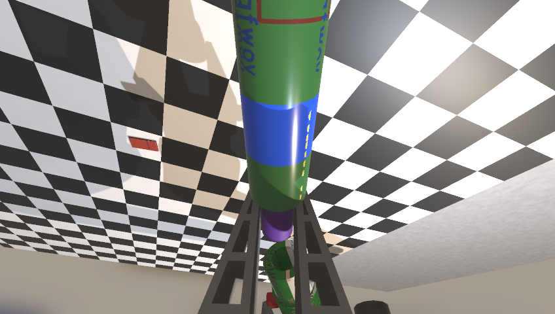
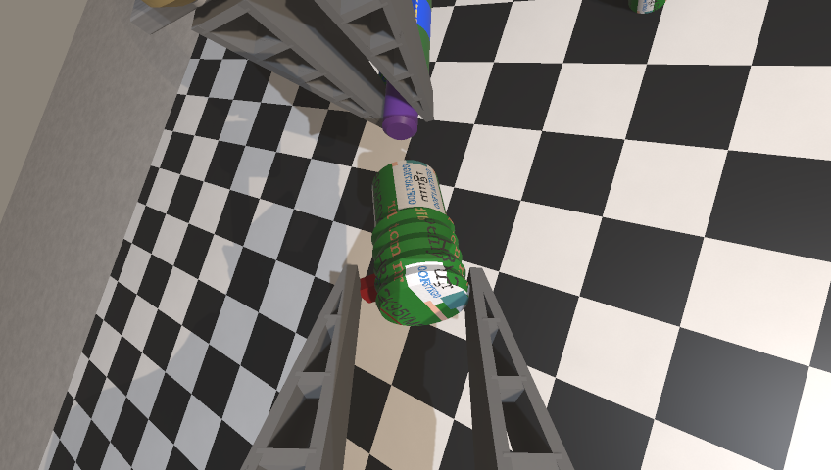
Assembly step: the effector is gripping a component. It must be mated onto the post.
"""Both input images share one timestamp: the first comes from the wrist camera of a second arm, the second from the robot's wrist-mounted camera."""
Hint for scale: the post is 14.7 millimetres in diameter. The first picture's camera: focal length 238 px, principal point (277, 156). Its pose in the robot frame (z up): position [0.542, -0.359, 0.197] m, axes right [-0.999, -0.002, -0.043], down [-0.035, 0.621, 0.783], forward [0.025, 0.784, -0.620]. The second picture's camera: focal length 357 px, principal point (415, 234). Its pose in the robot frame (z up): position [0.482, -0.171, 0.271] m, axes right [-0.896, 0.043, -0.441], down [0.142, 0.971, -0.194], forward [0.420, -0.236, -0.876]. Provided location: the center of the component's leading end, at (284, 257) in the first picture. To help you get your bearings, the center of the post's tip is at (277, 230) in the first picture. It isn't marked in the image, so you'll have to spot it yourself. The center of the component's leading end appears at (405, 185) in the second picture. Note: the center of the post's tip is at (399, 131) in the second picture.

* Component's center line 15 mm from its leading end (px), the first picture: (290, 273)
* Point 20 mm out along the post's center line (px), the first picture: (276, 251)
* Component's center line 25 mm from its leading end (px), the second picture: (413, 237)
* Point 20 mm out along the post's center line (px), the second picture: (396, 172)
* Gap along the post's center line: 26.9 mm
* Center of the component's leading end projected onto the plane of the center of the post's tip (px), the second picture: (408, 128)
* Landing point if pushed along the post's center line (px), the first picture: (286, 230)

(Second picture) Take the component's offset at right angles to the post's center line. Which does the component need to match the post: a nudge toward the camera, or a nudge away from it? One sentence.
It needs a nudge away from the camera.

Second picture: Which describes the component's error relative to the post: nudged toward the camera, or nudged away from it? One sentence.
It's nudged toward the camera.

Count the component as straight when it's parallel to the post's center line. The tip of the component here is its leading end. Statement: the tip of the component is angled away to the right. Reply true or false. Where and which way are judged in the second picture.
false

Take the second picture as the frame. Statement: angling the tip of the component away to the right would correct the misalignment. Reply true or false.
true

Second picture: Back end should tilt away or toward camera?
away

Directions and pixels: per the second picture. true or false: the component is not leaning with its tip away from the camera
false

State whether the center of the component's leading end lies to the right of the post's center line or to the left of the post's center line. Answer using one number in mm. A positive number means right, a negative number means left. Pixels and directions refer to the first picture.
+4.4

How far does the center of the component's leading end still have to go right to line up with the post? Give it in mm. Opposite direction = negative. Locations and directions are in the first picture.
-4.4
